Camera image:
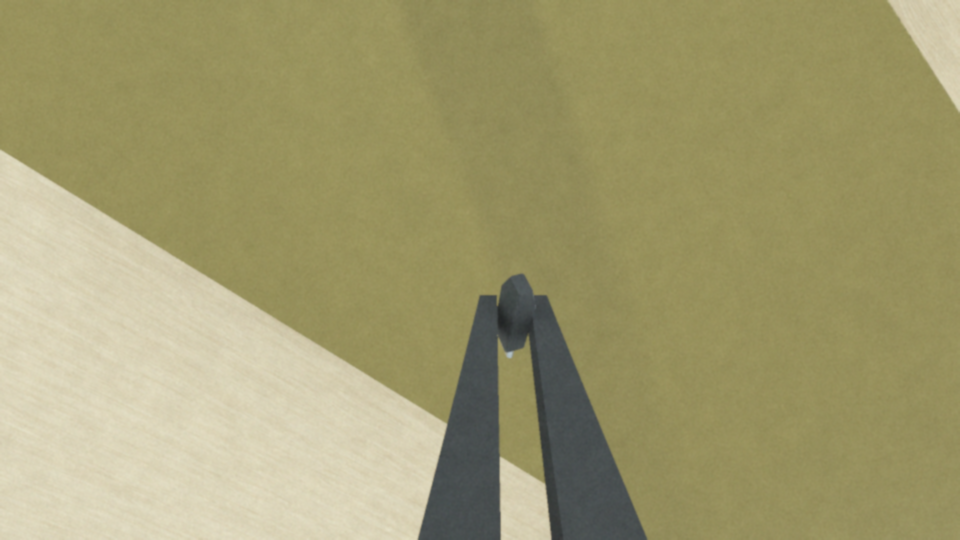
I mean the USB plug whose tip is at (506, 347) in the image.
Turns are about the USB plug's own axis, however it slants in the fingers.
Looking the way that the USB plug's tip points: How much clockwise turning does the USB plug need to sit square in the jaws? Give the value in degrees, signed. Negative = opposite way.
21
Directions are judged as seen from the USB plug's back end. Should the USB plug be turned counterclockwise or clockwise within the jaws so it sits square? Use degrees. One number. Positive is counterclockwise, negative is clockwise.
-21
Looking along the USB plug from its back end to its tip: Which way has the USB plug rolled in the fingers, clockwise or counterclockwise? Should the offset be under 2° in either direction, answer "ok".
counterclockwise
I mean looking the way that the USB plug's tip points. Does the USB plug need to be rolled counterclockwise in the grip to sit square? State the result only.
no
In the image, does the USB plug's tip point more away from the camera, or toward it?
away
